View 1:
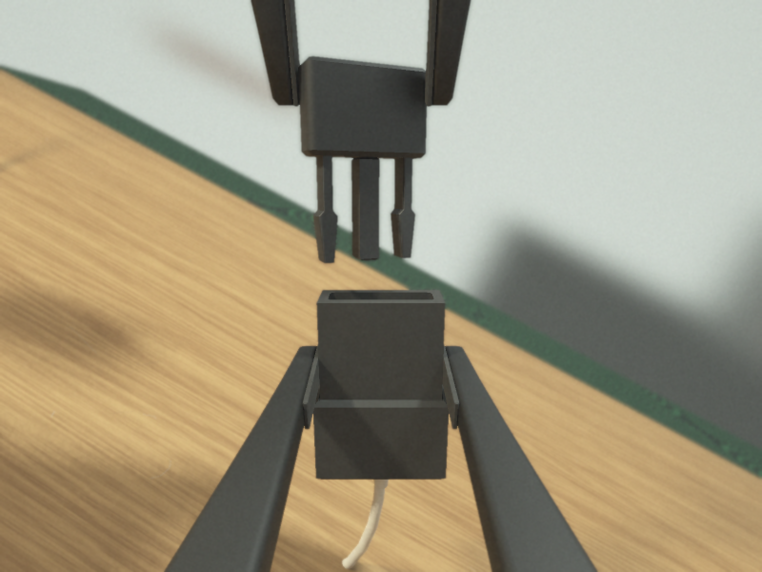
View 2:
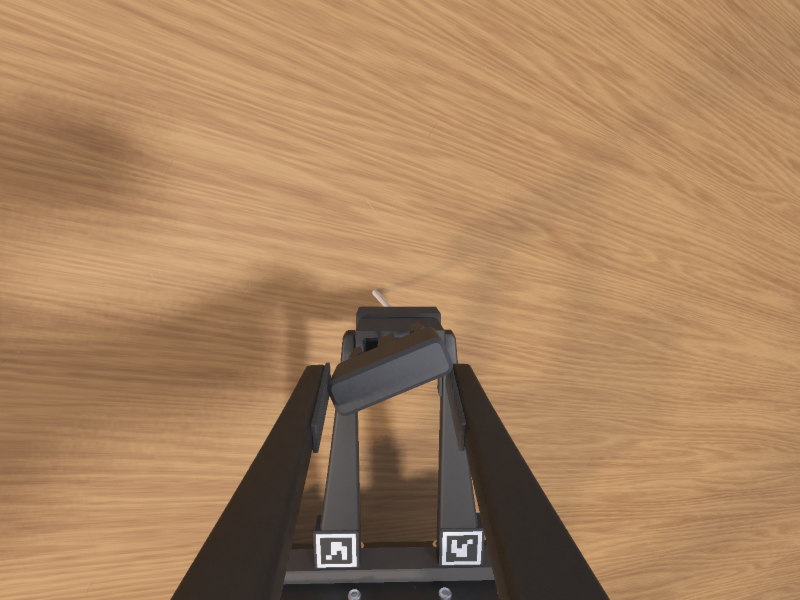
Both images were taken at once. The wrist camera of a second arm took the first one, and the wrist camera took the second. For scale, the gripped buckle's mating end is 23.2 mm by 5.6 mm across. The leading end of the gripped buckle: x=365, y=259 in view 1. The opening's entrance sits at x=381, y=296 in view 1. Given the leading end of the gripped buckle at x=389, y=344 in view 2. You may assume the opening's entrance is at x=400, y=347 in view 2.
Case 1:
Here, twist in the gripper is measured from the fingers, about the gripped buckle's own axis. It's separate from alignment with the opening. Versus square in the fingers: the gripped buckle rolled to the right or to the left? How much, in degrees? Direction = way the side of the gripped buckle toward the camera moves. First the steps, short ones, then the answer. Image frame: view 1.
Across its leading end, its midline runs from x=321, y=261 to x=406, y=256
Square in the fingers, that would run from x=320, y=258 to x=411, y=259
So it's rolled about 22° to the right
Answer: Right, 22°
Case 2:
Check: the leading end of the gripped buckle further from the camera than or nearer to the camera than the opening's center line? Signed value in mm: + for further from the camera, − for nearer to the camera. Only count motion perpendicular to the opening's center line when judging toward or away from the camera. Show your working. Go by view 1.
View 1: leading end at x=365, y=259, opening at x=381, y=296
View 2: leading end at x=389, y=344, opening at x=400, y=347
Let g be the gap along the axis, d the offset away from view 1's camera, and s the offset to the right in view 1
s ≈ -3.5 mm
In view 1 it looks 8.5 mm out along the axis: 0.96 g + 0.28 d = 8.5
In view 2 it looks -1.3 mm out along the axis: 0.23 g - 0.97 d + 0.09 s = -1.3
Solving: g = 8.0 mm, d = 2.9 mm
Answer: 2.9
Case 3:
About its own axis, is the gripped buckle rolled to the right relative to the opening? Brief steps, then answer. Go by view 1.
Across its leading end, its midline runs from x=321, y=261 to x=406, y=256
Matched to the opening, that would run from x=320, y=258 to x=411, y=259
So it's rolled about 22° to the right
Answer: Yes
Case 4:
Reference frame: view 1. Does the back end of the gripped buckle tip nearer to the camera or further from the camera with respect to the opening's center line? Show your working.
If it were straight, the gripped buckle would be seen about 78° from end-on
It's seen about 81° from end-on
Its back end leans 81 - 78 = 3° further from the camera, so its leading end points nearer to the camera
Answer: Further
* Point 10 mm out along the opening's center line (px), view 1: x=381, y=252
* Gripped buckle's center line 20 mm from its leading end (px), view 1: x=365, y=168
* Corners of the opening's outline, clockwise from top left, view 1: x=330, y=292, x=431, y=292, x=434, y=300, x=327, y=300
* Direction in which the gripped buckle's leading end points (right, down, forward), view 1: [0.00, 0.98, 0.22]
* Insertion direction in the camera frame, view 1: [0.00, 0.97, 0.26]
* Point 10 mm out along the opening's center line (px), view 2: x=401, y=354
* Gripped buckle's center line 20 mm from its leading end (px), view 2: x=389, y=357
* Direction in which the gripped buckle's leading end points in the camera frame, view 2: [-0.03, -0.09, 1.00]
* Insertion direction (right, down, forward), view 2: [-0.03, -0.13, 0.99]
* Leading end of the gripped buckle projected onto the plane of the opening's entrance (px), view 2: x=389, y=338
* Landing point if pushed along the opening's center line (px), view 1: x=365, y=292
